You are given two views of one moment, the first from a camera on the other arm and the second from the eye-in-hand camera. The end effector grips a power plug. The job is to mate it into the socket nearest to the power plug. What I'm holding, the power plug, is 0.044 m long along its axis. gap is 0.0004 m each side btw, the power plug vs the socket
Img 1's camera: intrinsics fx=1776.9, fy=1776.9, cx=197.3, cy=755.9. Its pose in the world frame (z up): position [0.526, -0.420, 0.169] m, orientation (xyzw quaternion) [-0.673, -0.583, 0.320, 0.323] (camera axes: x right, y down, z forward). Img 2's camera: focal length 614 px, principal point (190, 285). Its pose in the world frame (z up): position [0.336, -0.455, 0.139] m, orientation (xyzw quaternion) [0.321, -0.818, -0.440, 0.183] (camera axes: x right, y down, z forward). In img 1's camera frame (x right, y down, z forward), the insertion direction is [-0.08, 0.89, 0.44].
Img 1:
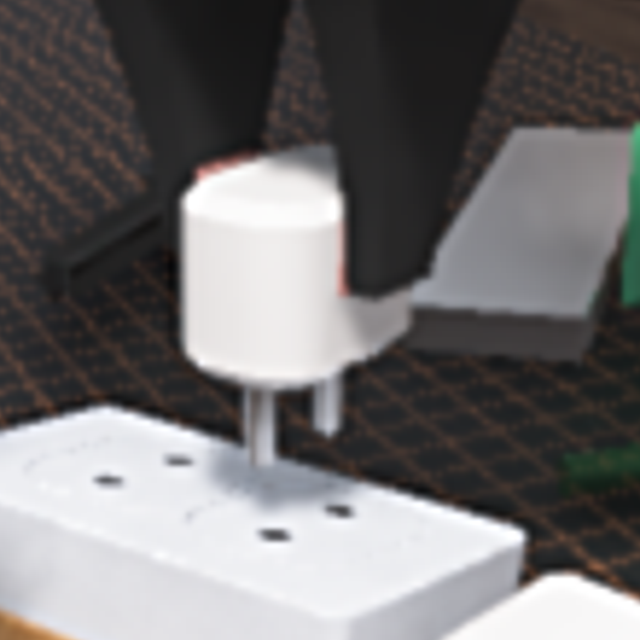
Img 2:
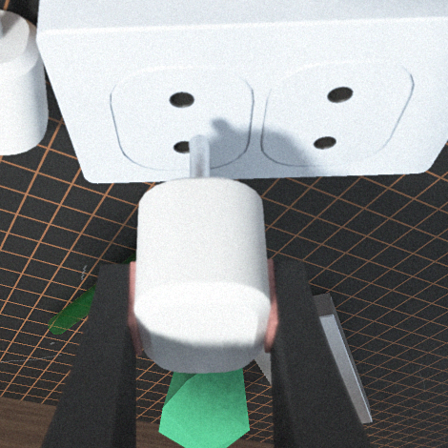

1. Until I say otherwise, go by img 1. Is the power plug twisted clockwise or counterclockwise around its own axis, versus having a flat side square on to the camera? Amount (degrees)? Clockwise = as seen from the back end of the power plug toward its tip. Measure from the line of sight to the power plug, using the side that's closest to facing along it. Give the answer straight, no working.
35 degrees clockwise
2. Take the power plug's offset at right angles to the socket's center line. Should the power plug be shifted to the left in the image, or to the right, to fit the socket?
It should be shifted to the right.
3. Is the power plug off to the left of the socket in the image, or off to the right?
It's off to the left.
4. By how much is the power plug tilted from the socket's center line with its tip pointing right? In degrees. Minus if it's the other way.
+4
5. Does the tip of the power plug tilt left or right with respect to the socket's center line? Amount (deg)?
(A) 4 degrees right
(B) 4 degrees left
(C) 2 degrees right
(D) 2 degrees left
A
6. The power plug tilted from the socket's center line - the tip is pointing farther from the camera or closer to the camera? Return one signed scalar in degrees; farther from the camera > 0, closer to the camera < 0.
+7
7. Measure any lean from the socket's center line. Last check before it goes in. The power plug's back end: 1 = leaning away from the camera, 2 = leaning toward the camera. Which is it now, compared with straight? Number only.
2
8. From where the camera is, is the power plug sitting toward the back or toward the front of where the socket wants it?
back
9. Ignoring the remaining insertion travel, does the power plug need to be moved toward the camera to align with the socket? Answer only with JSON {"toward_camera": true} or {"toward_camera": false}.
{"toward_camera": true}
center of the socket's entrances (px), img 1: (308, 523)
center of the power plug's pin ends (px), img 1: (294, 445)
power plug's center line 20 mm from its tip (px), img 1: (298, 328)
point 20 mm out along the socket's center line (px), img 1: (321, 406)
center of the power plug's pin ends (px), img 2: (199, 167)
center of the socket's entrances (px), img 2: (183, 125)
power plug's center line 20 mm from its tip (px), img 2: (201, 239)
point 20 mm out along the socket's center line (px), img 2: (184, 198)
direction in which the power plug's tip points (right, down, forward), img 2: [-0.01, -0.88, 0.48]
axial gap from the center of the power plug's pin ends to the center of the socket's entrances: 12.6 mm
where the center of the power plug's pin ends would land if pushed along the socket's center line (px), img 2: (198, 122)
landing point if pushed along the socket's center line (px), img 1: (287, 518)
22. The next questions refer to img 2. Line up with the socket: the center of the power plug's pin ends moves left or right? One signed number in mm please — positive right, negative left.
-3.7
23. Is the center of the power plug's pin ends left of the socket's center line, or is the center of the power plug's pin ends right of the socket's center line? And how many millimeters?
3.7 mm right
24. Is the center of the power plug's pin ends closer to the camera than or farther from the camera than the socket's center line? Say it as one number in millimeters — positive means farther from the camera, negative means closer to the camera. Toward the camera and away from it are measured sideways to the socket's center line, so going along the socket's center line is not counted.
-0.9
